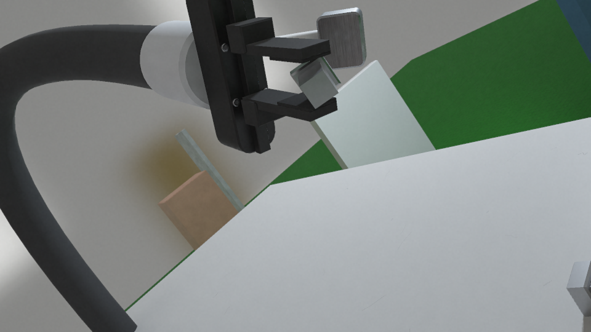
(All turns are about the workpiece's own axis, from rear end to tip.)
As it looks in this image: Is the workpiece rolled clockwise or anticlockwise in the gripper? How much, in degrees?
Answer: anticlockwise, 27°

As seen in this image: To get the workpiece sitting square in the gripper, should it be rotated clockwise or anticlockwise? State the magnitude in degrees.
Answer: clockwise, 27°
